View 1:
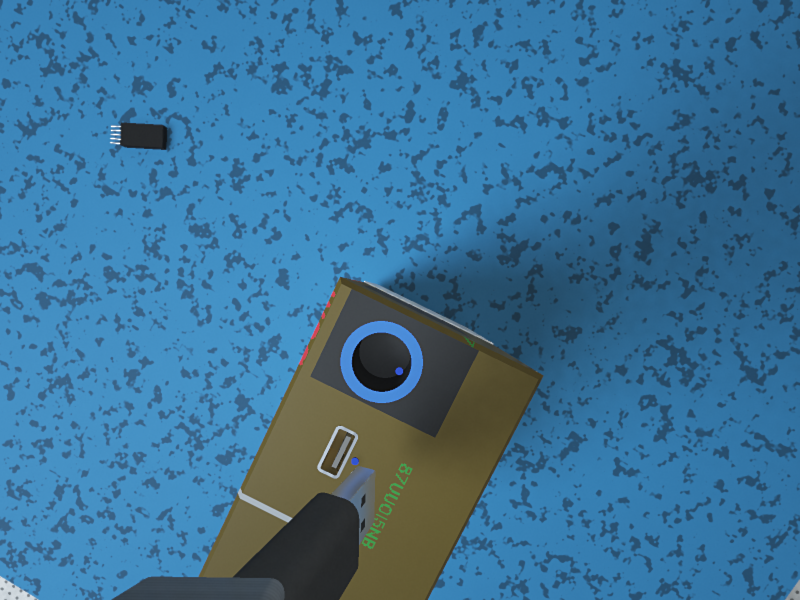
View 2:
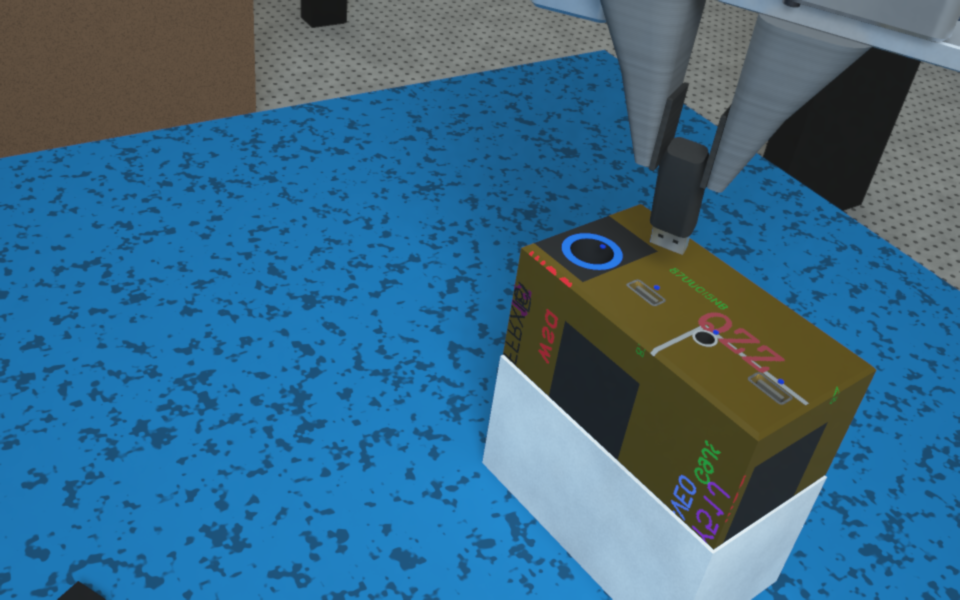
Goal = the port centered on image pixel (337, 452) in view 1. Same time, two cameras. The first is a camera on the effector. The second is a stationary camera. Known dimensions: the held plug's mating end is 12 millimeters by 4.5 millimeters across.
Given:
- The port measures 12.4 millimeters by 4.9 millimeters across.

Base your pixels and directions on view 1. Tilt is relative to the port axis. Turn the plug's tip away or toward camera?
away

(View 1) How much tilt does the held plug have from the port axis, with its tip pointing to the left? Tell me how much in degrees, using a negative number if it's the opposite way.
-19

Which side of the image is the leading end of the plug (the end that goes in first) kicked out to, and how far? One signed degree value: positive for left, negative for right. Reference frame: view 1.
-19°

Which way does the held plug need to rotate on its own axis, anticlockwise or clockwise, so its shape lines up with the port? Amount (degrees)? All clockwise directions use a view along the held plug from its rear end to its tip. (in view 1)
24 degrees clockwise

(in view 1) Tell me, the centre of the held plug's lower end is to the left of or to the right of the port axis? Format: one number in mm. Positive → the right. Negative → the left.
9.6

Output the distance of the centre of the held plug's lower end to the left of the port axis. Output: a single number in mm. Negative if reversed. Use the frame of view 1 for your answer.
-9.6

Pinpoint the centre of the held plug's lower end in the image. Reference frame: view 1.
(366, 493)

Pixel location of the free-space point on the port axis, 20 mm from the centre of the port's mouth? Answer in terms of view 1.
(317, 499)

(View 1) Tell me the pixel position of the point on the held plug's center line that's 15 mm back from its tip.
(327, 542)

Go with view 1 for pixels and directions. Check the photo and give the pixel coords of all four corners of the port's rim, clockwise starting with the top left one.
(339, 427), (355, 436), (336, 476), (319, 468)

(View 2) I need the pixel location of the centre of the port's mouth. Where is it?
(645, 292)

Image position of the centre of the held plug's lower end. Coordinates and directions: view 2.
(668, 244)

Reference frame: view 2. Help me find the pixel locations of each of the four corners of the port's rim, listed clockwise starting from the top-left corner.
(628, 285), (638, 280), (663, 300), (653, 304)

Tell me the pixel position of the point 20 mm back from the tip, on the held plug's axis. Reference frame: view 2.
(676, 207)

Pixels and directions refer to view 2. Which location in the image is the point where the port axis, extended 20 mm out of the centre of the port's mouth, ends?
(659, 245)

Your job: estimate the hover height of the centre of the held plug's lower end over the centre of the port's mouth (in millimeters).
15.4

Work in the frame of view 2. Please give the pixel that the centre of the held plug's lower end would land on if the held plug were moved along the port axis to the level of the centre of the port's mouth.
(658, 279)

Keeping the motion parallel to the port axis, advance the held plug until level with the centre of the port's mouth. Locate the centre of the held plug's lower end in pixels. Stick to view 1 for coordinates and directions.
(373, 457)

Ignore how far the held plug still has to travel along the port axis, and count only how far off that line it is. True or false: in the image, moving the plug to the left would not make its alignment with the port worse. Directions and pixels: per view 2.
True

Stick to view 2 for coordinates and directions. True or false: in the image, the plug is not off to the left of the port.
True
